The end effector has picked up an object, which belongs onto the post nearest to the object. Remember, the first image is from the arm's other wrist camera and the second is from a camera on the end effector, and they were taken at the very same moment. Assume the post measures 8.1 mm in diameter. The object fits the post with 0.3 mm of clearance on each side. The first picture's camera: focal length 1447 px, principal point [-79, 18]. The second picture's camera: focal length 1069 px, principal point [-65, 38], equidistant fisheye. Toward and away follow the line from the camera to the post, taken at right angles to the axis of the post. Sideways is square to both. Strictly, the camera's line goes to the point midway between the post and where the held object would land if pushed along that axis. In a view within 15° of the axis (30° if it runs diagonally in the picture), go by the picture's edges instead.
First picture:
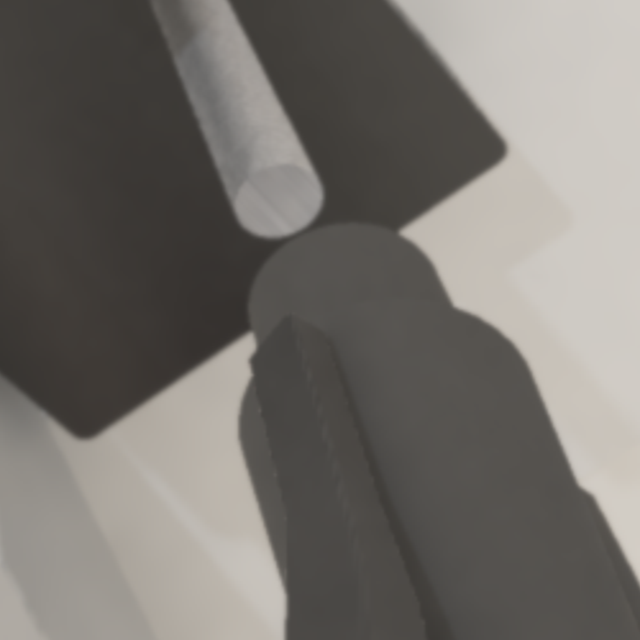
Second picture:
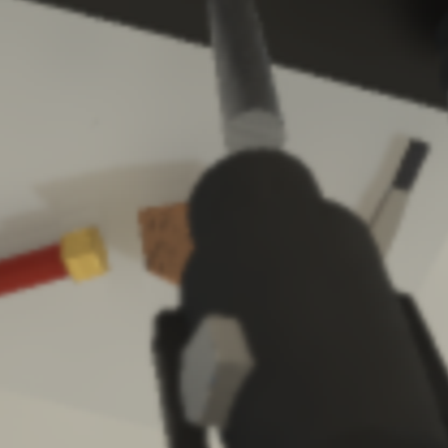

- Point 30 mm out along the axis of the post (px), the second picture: [276, 275]
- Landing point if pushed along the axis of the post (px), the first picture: [296, 200]
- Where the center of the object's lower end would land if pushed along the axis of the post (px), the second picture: [244, 144]
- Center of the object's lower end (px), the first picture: [344, 303]
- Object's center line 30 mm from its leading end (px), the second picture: [312, 375]
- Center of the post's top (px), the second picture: [255, 138]
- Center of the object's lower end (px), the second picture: [252, 206]
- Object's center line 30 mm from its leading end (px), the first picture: [440, 569]
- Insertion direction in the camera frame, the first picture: [-0.04, -0.46, 0.89]

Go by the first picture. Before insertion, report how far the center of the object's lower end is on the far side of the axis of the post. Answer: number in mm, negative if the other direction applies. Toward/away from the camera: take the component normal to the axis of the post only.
1

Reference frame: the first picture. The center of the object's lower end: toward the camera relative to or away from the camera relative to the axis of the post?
Away

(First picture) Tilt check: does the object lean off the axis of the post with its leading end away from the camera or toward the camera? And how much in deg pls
Away, 6 degrees
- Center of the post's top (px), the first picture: [278, 201]

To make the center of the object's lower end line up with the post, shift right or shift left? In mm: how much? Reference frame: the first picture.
Left, 1 mm

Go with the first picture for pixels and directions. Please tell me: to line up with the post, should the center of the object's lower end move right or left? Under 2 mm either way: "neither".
neither
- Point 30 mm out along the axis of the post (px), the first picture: [383, 431]

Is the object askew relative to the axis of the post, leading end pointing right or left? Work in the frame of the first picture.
Right

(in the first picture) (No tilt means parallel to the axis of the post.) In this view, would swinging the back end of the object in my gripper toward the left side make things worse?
Yes
